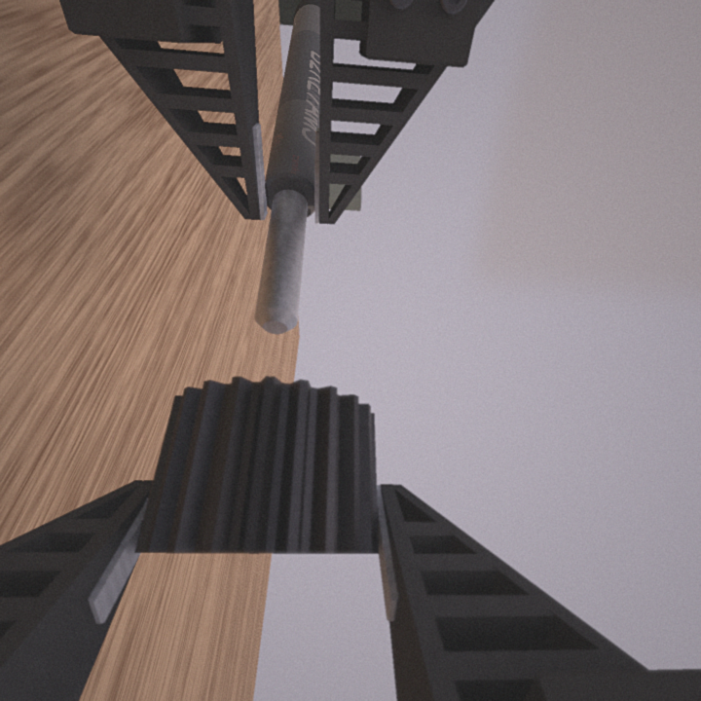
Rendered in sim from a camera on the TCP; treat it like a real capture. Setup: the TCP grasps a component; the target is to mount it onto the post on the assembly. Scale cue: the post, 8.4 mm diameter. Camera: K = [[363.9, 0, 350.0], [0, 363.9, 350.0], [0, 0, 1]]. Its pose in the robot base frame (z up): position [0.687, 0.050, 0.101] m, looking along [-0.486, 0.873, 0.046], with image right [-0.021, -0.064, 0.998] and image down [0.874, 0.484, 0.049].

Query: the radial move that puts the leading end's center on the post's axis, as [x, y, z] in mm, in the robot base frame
[0.0, -4.0, -1.7]
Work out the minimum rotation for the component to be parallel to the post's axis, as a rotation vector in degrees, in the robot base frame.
[0, 0, 0]
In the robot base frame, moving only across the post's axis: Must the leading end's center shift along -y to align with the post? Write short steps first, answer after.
Move right ≈ -2.3 mm, along [-0.02, 0.16, 0.99]
Move farther from the camera ≈ -3.7 mm, along [0.00, 0.99, -0.16]
y: -2.3 × 0.16 + -3.7 × 0.99 = -4.0 mm
So: yes
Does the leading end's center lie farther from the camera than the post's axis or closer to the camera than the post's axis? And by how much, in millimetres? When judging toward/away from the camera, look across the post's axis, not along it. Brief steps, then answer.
Leading end at (277, 416), post at (275, 327)
Gap along the axis ≈ 16.6 mm
Pushed straight on, it lands at (285, 338)
Its miss has a component of 9.5 px farther from the camera
Scale that way ≈ 2.57 px/mm
Offset = 9.5 / 2.57 = 3.7 mm
So: farther, 3.7 mm
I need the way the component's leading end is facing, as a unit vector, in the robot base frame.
[-1.00, 0.00, -0.02]
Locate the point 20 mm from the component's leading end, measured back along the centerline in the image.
(264, 539)
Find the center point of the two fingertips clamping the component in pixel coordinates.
(271, 492)
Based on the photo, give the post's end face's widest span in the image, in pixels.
25 px
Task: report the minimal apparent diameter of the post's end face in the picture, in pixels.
13 px
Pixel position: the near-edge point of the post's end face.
(275, 321)
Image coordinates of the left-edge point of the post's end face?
(262, 326)
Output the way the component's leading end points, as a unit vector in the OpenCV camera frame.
[0.00, -0.87, 0.48]
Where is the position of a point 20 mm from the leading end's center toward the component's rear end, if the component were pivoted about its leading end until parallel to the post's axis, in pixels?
(264, 539)
